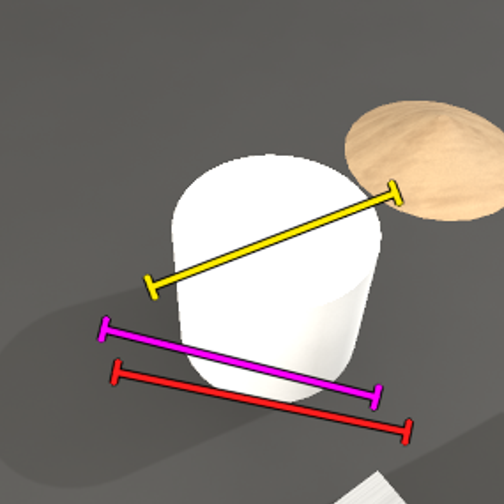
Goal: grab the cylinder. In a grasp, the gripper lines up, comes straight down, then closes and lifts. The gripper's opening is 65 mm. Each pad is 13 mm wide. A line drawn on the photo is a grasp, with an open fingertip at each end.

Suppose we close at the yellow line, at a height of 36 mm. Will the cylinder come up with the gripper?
Yes.
